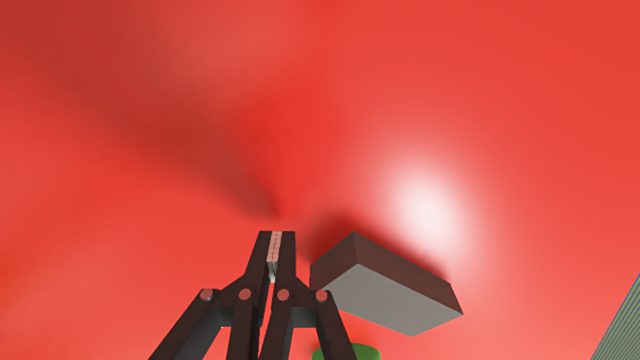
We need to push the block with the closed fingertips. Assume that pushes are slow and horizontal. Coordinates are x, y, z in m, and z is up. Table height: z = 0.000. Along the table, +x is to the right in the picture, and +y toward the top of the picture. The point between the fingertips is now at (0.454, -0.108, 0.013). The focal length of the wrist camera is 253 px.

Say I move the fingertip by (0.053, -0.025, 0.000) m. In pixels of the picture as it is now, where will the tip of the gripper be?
(372, 269)

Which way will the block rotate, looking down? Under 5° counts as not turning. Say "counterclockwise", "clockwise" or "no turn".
clockwise

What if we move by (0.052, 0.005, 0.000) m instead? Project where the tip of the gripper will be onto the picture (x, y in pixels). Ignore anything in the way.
(377, 236)

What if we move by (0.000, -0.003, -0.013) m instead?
(281, 228)
